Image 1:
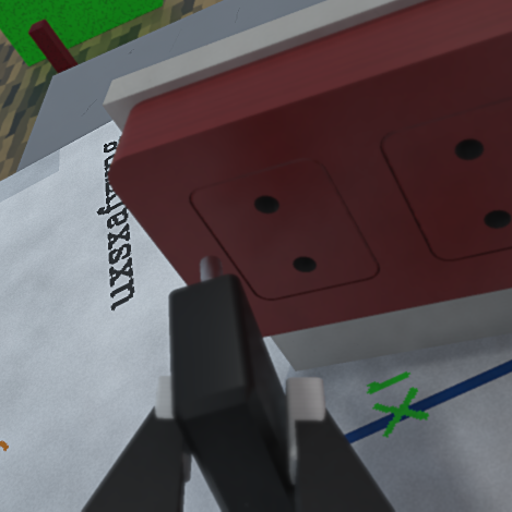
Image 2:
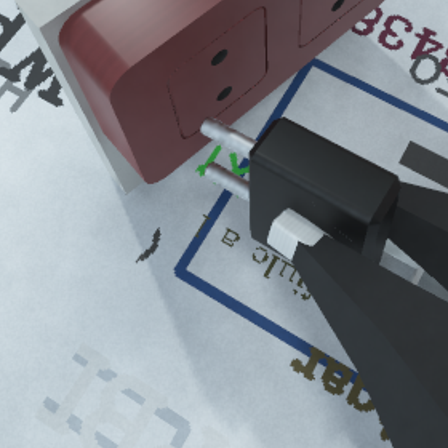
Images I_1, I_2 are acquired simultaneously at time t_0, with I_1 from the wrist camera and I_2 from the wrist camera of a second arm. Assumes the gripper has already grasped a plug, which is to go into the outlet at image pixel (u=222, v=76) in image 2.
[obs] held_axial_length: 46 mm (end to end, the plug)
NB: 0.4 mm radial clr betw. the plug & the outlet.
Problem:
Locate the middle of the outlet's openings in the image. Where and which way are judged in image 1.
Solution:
(286, 235)
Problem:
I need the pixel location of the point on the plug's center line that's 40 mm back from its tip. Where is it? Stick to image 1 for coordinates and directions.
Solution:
(243, 450)
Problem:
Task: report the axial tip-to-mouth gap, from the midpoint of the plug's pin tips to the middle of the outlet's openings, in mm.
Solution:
11 mm
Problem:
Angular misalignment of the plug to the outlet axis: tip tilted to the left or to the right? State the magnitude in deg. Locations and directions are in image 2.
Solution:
left, 17°
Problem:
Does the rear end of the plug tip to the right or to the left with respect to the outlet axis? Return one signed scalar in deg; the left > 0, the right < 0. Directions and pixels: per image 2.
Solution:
-17
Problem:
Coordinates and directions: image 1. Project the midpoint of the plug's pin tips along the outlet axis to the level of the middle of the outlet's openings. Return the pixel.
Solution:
(231, 258)
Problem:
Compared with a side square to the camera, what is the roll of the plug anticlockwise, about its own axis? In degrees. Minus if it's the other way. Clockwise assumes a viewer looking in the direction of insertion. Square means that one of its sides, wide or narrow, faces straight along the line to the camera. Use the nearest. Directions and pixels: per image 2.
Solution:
-27
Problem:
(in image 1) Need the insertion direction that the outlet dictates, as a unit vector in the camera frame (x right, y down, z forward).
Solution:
[0.14, -0.68, 0.72]
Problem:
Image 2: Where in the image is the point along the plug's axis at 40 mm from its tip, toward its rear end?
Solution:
(355, 230)
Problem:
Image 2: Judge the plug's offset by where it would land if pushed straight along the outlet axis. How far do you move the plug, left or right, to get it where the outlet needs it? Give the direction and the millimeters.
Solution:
14 mm right
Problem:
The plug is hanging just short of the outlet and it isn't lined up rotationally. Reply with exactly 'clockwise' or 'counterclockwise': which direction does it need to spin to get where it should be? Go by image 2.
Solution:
counterclockwise
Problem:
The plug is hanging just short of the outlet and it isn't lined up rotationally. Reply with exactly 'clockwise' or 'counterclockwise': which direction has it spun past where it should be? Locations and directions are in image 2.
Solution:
clockwise
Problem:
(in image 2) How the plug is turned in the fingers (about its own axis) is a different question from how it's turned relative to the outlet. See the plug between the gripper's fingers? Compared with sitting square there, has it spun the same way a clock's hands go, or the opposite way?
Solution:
It has spun the opposite way to a clock's hands, by 17°.
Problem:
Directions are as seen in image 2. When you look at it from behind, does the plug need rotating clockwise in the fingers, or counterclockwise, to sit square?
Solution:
clockwise
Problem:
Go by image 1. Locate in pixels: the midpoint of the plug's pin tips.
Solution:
(224, 297)
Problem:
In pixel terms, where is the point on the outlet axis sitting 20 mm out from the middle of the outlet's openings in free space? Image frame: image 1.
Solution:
(277, 311)
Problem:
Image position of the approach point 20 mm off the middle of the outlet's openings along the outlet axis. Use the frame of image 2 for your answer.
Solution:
(276, 131)
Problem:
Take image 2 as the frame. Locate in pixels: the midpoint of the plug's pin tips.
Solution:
(206, 147)
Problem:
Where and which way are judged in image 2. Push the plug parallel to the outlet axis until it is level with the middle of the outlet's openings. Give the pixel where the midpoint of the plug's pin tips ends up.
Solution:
(177, 116)
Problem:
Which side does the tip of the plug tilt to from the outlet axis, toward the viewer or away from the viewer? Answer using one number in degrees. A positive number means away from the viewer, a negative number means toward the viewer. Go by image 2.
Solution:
1
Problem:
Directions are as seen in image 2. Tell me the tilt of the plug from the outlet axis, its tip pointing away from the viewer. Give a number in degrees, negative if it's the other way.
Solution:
1
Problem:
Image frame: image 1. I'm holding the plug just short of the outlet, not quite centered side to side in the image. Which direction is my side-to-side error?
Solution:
Leftward.
